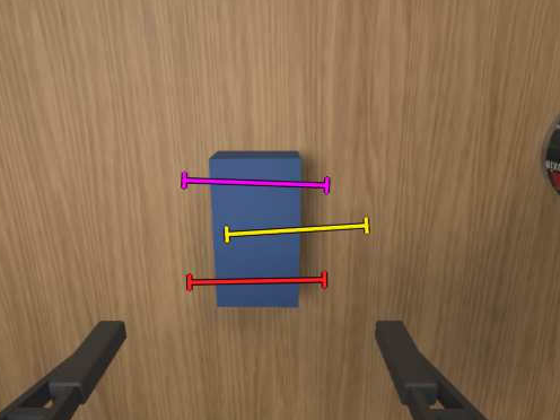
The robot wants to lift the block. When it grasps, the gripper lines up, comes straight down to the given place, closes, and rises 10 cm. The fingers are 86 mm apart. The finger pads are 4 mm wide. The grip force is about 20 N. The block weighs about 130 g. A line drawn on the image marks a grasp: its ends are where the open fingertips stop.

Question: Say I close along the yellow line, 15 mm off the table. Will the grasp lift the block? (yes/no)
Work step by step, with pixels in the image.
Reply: Open fingertips: (226, 234) and (366, 225)
Way in: a finger hits the block at (220, 239).
Answer: no
